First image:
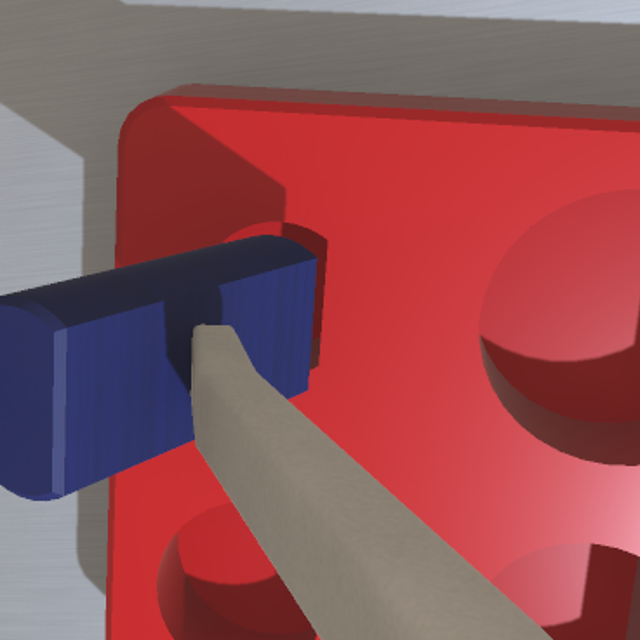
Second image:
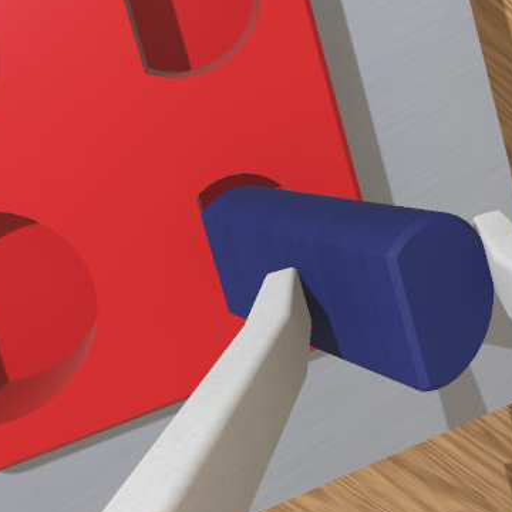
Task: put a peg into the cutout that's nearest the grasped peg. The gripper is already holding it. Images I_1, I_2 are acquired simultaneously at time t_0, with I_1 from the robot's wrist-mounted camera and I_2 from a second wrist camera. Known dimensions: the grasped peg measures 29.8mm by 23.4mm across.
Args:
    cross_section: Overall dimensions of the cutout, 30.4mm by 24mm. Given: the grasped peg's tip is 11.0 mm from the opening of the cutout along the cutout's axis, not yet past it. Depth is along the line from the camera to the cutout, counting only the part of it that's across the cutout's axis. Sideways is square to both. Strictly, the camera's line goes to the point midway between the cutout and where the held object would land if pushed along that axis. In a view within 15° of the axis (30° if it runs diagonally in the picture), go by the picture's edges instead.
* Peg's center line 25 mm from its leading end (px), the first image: (193, 342)
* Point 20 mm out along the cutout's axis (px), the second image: (250, 256)
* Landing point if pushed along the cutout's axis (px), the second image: (239, 234)
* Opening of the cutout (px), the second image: (243, 232)
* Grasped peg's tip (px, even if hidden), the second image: (242, 247)
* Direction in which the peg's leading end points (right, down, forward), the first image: [0.64, -0.17, 0.75]
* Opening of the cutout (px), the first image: (276, 299)
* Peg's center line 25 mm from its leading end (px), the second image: (302, 263)
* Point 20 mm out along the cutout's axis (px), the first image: (263, 329)
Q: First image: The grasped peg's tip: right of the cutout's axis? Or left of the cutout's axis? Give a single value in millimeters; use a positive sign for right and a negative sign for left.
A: 1
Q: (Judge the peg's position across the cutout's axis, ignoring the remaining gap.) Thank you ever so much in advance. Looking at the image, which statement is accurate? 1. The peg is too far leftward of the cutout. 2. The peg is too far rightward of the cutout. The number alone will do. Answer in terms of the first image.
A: 2
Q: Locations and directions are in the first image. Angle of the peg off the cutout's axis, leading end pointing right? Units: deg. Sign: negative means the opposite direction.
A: 25.0
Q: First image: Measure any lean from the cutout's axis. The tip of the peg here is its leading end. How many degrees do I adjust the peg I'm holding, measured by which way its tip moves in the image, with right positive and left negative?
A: -25.0°
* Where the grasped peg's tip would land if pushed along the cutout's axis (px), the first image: (282, 299)
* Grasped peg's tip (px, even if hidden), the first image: (276, 314)
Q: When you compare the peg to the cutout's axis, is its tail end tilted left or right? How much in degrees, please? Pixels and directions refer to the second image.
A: Right, 26.3°
